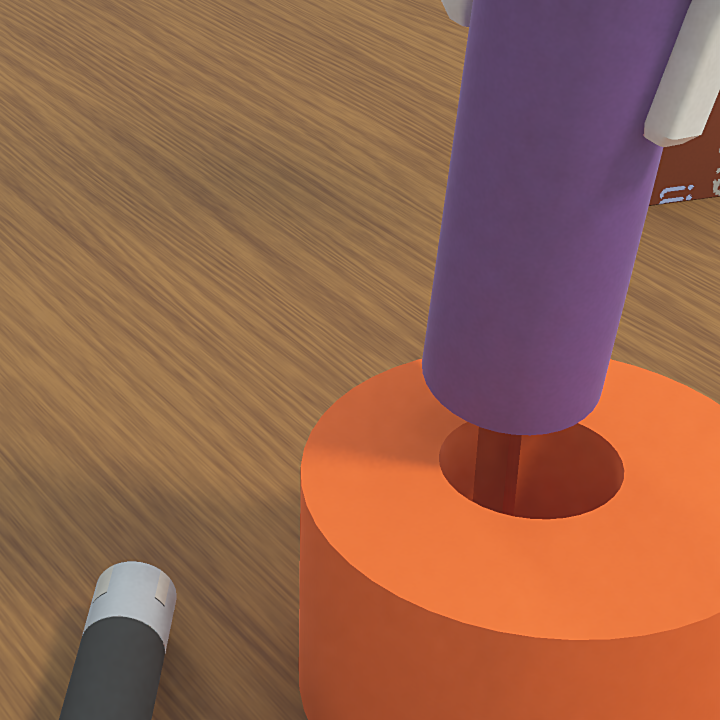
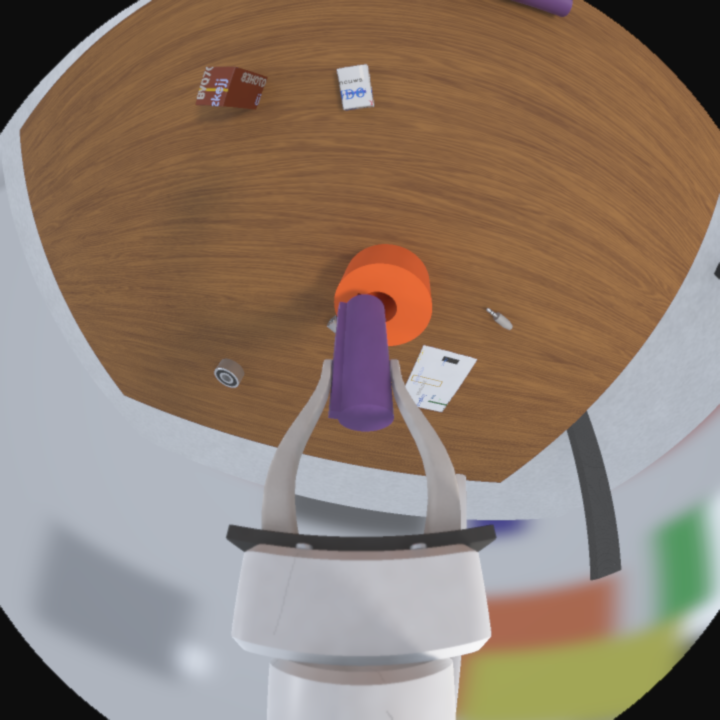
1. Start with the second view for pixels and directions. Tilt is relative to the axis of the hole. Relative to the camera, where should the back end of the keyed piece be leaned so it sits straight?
Toward the camera

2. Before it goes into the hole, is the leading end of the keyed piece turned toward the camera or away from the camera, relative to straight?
toward

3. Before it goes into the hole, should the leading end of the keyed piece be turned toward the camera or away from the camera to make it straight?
away

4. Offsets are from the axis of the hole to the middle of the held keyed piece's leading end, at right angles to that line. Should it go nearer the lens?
No

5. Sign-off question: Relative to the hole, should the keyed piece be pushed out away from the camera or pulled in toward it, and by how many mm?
Out away from the camera, 2.2 mm

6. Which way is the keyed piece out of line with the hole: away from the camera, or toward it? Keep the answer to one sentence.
It is out of line toward the camera.

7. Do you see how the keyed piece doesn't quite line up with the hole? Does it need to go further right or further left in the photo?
It needs to go further right.

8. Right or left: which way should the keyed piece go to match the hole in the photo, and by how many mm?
Right, 9.6 mm

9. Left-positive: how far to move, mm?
-9.6 mm

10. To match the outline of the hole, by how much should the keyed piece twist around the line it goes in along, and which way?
Clockwise, 13°.

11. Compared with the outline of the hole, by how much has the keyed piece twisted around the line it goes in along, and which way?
Anticlockwise, 13°.

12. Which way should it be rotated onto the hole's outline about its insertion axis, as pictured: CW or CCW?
CW

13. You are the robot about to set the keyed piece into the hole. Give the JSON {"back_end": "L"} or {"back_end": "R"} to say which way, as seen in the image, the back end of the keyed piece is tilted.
{"back_end": "R"}
